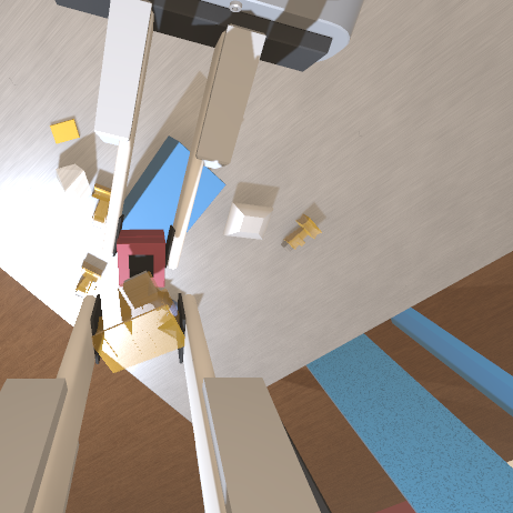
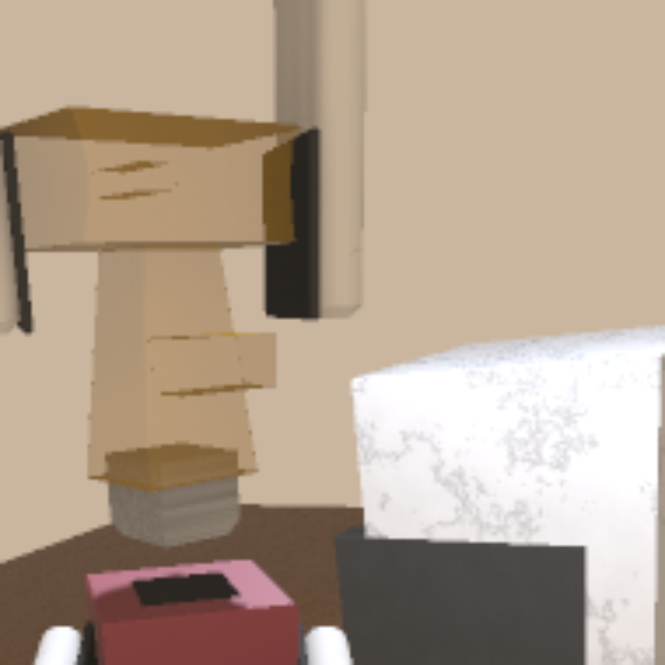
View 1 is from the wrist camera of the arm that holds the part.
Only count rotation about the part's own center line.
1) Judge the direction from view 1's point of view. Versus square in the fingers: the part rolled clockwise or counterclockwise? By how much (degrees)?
Counterclockwise, 26°

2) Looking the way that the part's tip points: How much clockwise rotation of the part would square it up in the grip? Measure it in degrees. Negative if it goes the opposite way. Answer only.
26

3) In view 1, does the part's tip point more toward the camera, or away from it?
Away

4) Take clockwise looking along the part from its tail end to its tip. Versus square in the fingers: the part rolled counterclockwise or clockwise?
Counterclockwise

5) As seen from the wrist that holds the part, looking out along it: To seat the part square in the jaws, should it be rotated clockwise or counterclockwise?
Clockwise
